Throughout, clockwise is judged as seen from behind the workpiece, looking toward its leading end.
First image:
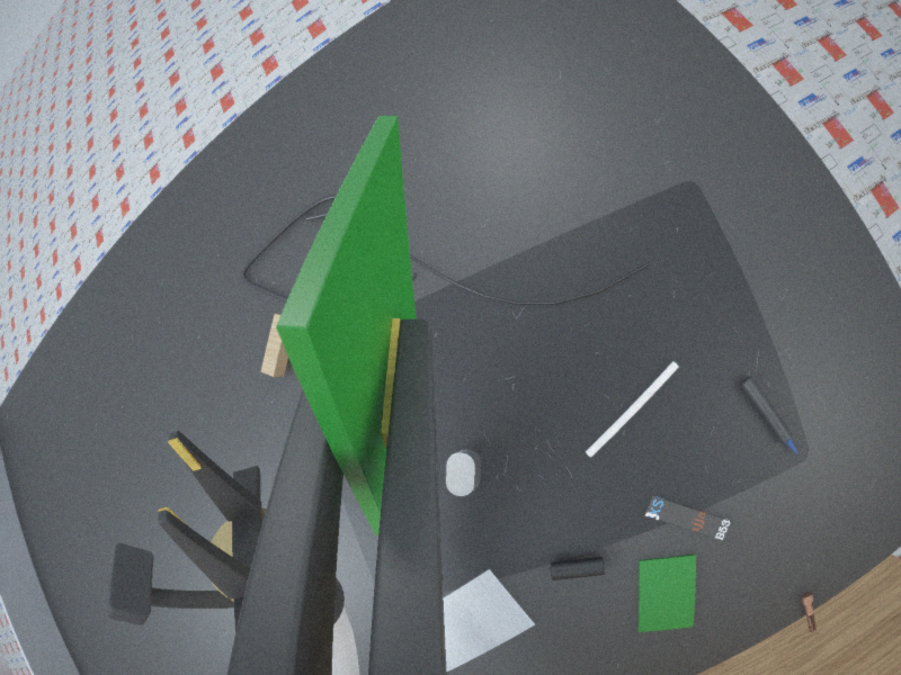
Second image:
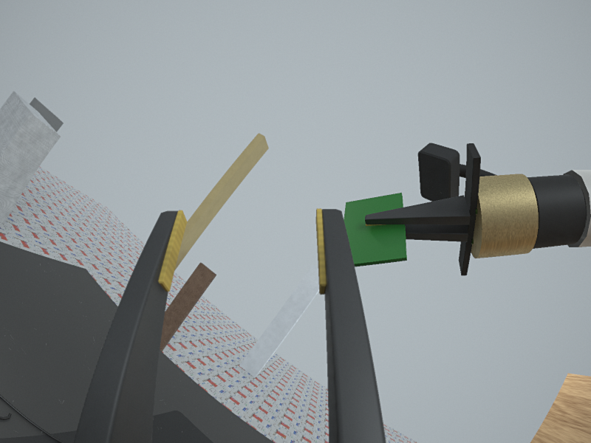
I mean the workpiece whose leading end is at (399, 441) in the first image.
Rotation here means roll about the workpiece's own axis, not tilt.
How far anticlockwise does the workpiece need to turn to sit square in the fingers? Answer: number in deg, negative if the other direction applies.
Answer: +6

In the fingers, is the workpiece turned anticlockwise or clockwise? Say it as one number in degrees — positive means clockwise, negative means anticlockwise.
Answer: +6

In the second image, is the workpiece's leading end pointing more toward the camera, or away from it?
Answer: Toward
